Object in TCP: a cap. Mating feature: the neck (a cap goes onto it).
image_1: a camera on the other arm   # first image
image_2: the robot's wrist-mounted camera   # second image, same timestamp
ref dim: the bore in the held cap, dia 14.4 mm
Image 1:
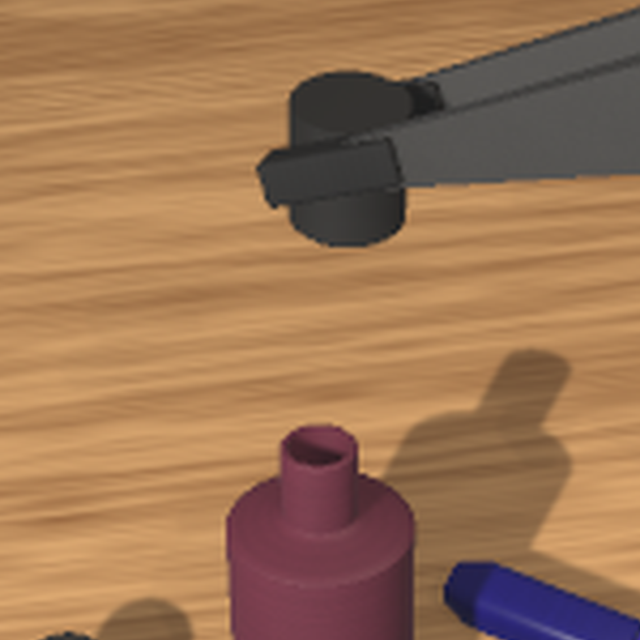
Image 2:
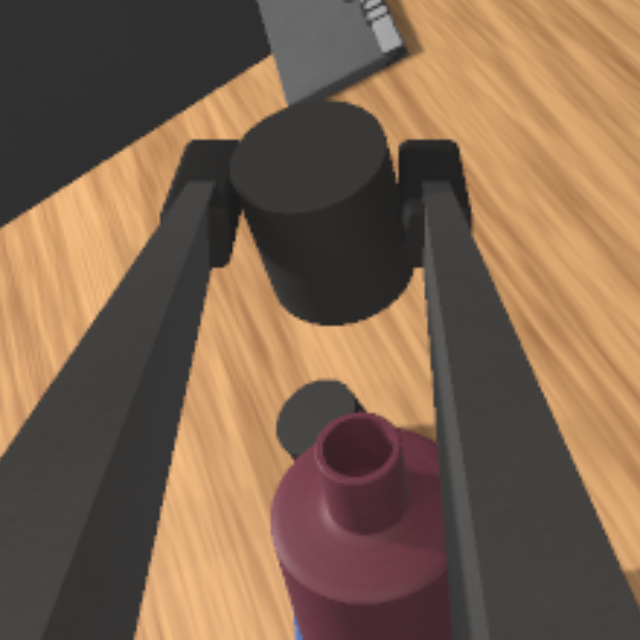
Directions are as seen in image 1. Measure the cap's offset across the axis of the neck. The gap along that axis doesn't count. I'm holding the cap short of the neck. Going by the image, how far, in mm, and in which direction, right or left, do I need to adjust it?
5 mm, left

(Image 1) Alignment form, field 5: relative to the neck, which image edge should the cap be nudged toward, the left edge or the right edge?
Left edge

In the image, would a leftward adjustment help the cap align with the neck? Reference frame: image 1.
Yes

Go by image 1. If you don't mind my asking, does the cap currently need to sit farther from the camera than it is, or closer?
closer

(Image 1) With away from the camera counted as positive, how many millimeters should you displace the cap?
-2 mm

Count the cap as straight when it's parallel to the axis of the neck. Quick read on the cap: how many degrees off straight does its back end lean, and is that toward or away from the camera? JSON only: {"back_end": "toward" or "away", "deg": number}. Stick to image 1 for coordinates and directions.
{"back_end": "toward", "deg": 5}

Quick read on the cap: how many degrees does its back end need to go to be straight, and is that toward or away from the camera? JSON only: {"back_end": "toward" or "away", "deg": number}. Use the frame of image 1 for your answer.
{"back_end": "away", "deg": 5}
